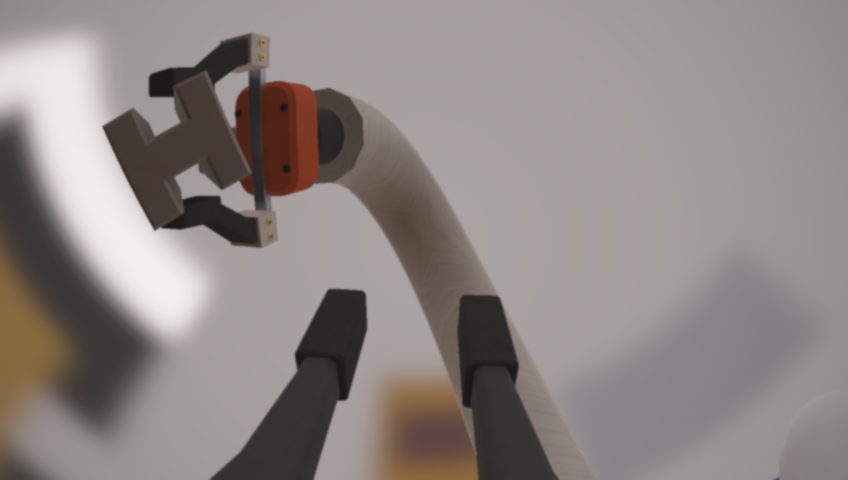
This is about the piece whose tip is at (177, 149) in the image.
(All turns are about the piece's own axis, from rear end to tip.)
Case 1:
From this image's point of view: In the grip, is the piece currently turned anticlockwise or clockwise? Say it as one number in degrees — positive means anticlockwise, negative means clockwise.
22
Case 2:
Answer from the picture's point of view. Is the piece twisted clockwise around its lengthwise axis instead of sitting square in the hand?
no
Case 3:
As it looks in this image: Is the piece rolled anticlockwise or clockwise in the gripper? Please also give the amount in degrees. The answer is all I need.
anticlockwise, 22°
